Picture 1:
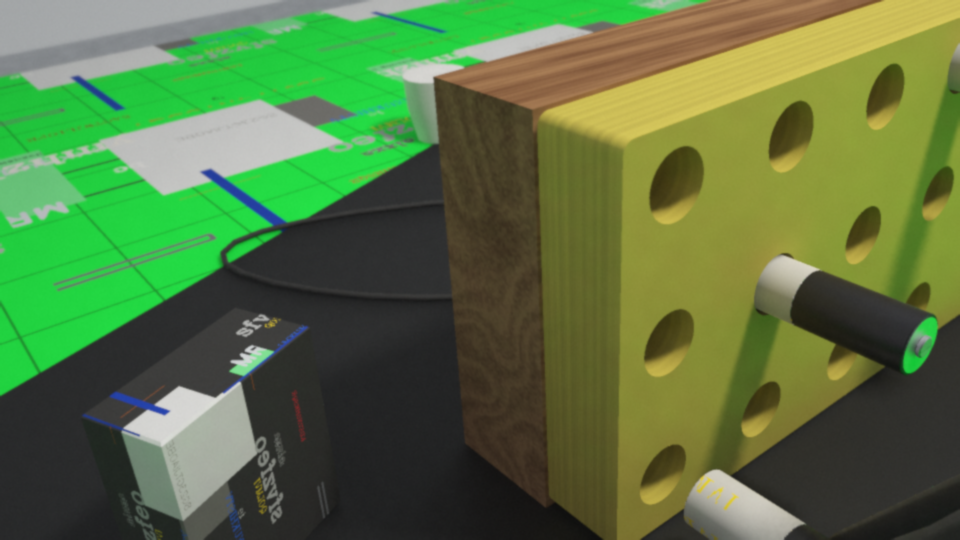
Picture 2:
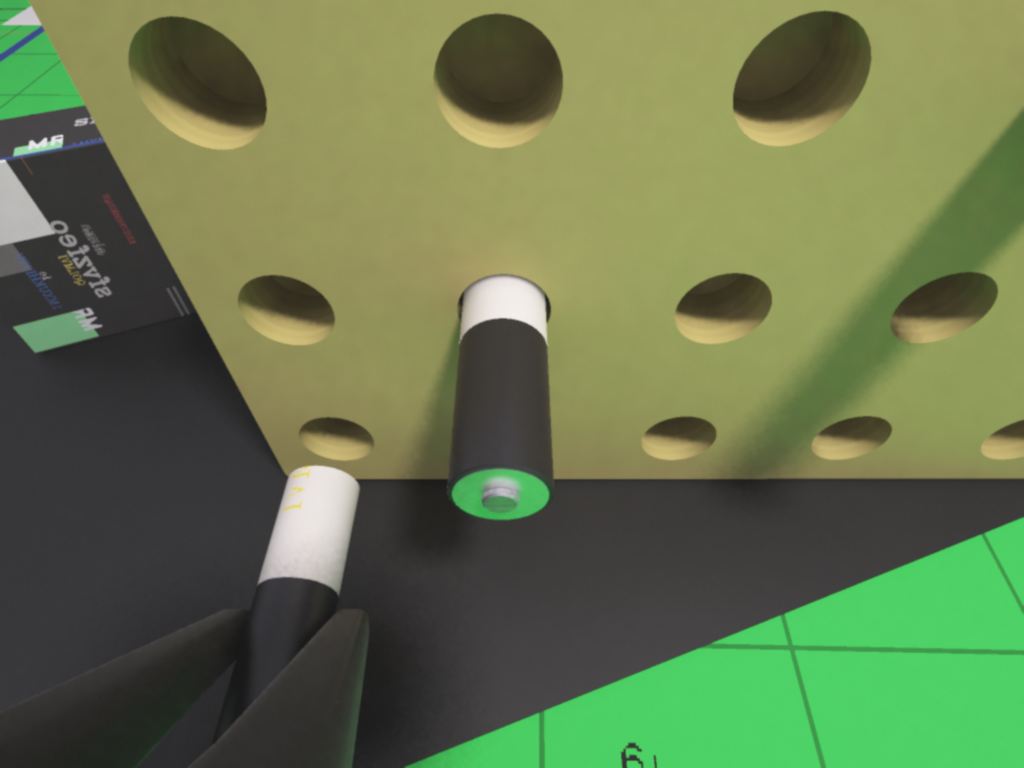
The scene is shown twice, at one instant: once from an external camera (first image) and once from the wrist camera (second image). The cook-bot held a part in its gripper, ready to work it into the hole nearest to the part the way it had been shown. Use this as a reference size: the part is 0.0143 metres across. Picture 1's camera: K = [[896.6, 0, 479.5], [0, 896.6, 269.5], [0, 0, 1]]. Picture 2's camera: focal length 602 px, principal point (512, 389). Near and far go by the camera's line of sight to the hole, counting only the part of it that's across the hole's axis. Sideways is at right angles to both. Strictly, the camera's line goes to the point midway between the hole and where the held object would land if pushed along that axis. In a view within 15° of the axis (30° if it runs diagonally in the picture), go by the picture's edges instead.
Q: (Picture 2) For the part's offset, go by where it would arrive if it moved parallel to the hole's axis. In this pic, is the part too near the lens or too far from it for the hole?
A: Too near

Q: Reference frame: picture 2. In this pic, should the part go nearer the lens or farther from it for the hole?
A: Farther

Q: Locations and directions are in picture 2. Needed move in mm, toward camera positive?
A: -1 mm
